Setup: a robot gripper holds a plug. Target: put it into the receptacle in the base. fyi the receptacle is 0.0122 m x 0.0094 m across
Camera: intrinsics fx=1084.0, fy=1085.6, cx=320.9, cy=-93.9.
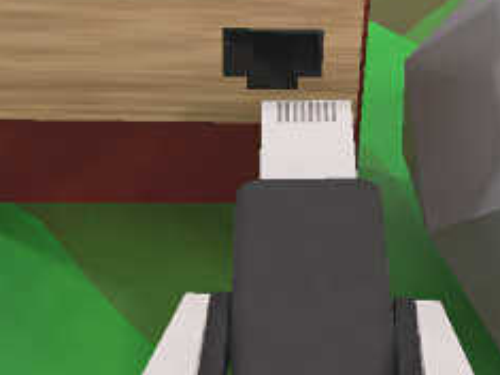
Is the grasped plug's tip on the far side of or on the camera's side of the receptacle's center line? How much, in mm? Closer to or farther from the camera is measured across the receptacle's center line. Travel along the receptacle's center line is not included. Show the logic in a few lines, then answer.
Tip at [306, 117], receptacle at [273, 53]
Gap along the axis ≈ 5.6 mm
Pushed straight in, it lands at [305, 88]
Its miss has a component of 34.9 px away from the camera
Scale that way ≈ 5.6 px/mm
Offset = 34.9 / 5.6 = 6.2 mm
So: far side, 6.2 mm
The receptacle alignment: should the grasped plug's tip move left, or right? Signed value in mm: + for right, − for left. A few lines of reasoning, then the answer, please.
Tip at [306, 117], receptacle at [273, 53]
Gap along the axis ≈ 5.6 mm
Pushed straight in, it lands at [305, 88]
Its miss has a component of 32.8 px right
Scale that way ≈ 7.39 px/mm
Offset = 32.8 / 7.39 = 4.4 mm
So: -4.4
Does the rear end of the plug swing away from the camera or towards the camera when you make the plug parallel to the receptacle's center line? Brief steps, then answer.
If it were straight, the plug would be seen about 44° from end-on
It's seen about 47° from end-on
Its rear end leans 47 - 44 = 3° away from the camera, so its tip points towards the camera
So: towards
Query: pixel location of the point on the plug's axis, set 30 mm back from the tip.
[311, 318]
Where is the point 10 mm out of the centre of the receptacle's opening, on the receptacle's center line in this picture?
[271, 105]
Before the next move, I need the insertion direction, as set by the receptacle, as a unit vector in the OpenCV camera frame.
[-0.02, -0.54, 0.84]
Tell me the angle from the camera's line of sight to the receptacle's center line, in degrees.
41°
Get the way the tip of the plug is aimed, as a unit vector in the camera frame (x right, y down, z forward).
[-0.03, -0.58, 0.81]
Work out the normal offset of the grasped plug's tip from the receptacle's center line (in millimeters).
7.6 mm
